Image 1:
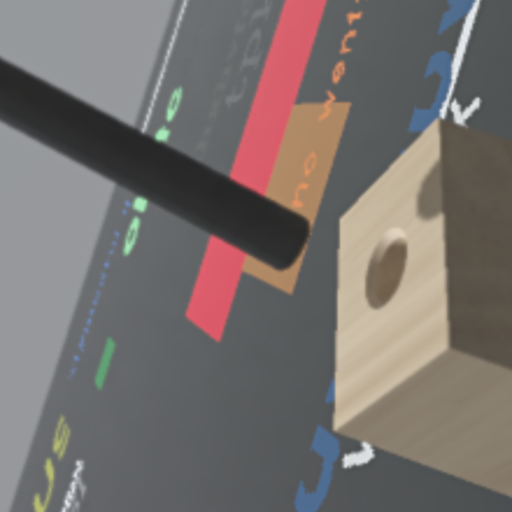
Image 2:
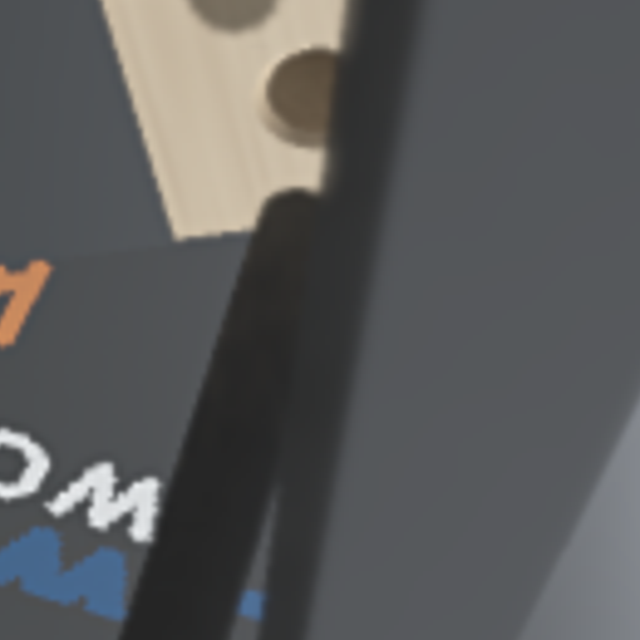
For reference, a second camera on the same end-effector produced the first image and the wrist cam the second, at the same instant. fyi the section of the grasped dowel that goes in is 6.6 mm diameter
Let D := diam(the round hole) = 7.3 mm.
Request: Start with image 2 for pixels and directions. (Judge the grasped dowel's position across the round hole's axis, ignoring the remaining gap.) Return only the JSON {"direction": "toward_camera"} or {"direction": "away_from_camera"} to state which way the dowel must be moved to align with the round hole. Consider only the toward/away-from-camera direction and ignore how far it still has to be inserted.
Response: {"direction": "toward_camera"}

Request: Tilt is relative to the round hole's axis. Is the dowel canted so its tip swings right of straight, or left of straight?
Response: Right

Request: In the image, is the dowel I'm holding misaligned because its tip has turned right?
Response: Yes
